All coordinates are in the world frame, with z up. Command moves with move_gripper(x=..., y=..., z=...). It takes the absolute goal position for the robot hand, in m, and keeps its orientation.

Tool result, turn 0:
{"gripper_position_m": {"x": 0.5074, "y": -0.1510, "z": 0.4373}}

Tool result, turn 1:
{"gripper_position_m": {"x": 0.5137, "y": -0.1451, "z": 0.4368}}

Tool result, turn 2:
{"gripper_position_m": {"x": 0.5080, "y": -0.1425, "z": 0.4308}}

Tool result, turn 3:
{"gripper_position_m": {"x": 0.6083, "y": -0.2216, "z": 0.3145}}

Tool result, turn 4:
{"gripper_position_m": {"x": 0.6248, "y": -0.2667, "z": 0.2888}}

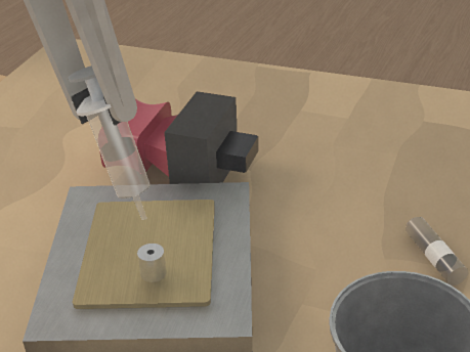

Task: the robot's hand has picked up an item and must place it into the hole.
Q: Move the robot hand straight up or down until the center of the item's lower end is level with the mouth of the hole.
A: move_gripper(x=0.6248, y=-0.2667, z=0.2728)
